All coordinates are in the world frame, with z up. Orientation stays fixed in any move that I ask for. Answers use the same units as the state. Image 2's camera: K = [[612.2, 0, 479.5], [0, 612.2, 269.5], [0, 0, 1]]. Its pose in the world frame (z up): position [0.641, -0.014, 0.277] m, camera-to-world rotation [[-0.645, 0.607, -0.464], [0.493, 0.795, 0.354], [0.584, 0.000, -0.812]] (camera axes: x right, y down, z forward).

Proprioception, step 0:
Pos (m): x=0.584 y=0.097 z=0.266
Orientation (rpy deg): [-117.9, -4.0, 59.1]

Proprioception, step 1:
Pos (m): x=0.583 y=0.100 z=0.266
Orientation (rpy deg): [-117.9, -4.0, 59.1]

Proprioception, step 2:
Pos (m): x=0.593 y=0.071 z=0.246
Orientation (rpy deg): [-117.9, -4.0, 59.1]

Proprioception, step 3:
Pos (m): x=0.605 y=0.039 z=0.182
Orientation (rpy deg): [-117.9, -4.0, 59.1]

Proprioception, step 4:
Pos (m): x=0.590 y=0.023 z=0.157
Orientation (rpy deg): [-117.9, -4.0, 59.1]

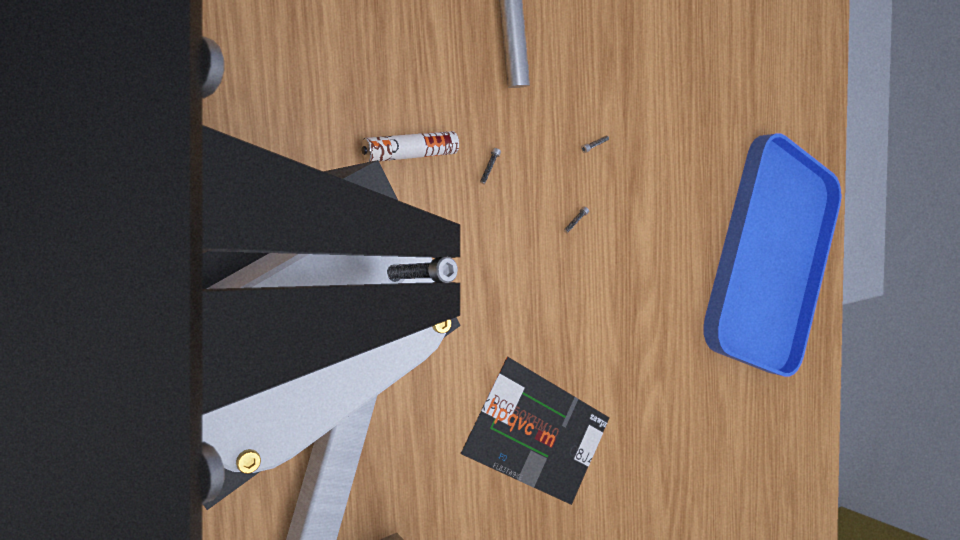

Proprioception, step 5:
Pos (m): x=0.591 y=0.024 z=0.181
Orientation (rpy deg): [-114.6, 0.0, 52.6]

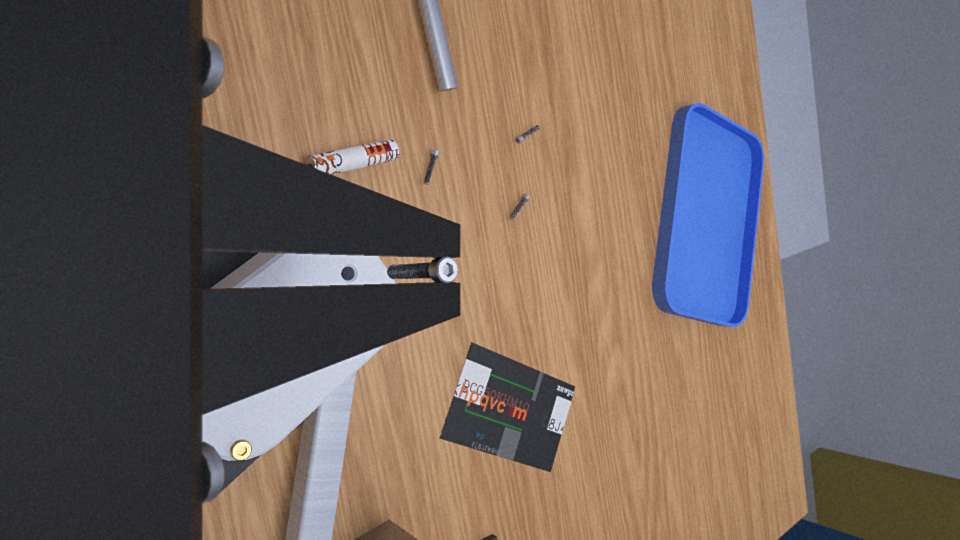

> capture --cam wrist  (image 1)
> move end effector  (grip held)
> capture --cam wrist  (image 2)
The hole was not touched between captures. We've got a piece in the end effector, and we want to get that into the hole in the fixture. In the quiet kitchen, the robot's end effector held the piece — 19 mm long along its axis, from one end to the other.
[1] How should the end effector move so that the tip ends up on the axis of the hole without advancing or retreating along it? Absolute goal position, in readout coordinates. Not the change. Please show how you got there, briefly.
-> Now at x=0.591 y=0.024 z=0.181
Move by x=-0.003 y=0.003 z=0.000
x: 0.591 - 0.003 = 0.588
y: 0.024 + 0.003 = 0.027
z: 0.181 + 0.000 = 0.181
Answer: x=0.588 y=0.027 z=0.181
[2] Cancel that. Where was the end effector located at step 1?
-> x=0.583 y=0.100 z=0.266
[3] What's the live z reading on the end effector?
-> 0.181
